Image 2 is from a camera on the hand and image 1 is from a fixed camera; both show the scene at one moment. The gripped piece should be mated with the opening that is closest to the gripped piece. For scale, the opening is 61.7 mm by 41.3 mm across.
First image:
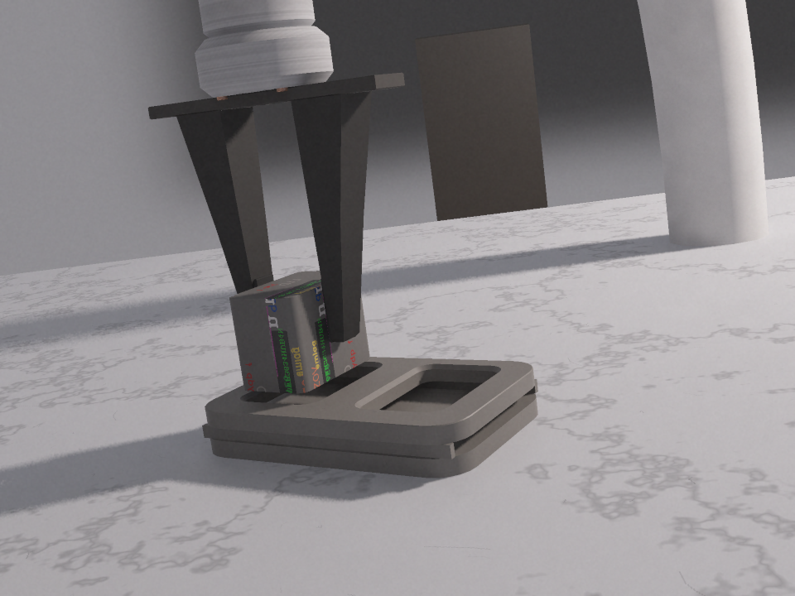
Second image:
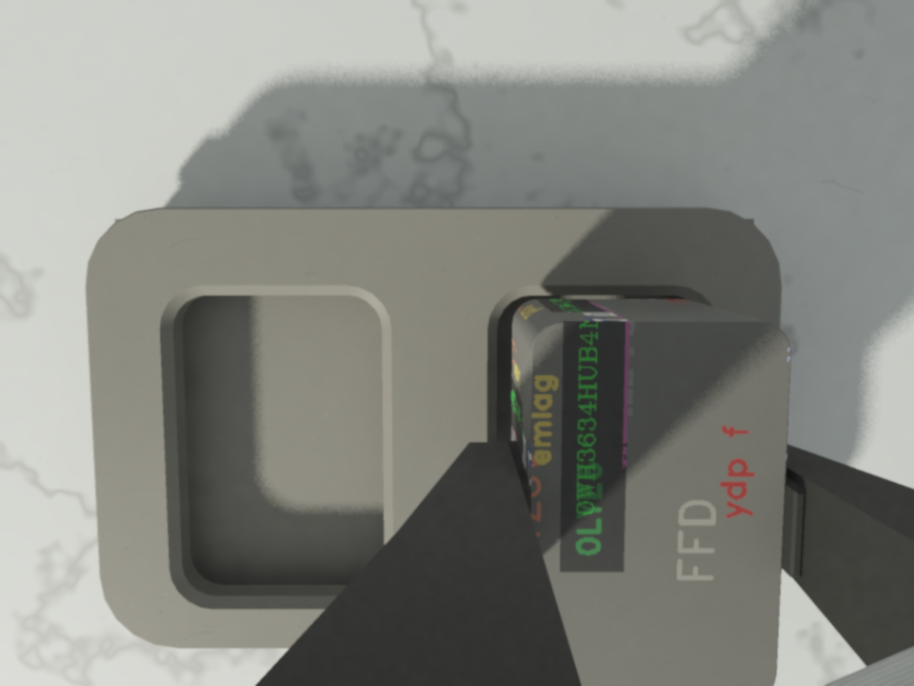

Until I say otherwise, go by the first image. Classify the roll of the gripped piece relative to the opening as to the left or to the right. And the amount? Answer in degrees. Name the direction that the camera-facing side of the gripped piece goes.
0 degrees

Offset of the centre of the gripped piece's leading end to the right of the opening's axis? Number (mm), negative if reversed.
-1.5

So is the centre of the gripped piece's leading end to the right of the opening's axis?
No

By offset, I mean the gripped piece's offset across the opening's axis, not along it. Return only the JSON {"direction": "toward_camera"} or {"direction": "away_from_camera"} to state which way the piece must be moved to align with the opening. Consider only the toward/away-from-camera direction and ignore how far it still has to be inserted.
{"direction": "away_from_camera"}

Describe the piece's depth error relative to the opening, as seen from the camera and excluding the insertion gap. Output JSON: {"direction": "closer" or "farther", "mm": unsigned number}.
{"direction": "closer", "mm": 1.1}

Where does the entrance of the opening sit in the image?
(313, 380)

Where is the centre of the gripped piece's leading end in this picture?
(308, 373)

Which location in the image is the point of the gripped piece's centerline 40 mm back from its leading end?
(296, 291)

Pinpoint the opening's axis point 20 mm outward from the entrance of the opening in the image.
(307, 340)

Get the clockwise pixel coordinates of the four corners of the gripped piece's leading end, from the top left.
(240, 390), (312, 355), (373, 357), (304, 394)

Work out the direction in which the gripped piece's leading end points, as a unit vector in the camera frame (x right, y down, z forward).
[0.13, 0.97, 0.19]

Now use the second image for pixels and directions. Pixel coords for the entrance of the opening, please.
(600, 451)

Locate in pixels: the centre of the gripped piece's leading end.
(607, 447)

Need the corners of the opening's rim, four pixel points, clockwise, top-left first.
(497, 295), (709, 295), (699, 600), (496, 600)

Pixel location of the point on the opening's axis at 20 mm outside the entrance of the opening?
(618, 478)

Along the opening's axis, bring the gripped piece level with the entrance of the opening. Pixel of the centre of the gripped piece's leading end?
(603, 442)

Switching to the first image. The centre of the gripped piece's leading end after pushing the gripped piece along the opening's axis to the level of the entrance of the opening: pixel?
(310, 382)

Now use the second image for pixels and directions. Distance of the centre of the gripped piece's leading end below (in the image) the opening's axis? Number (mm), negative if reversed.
-1.8

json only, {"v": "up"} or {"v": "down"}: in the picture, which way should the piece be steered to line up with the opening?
{"v": "down"}
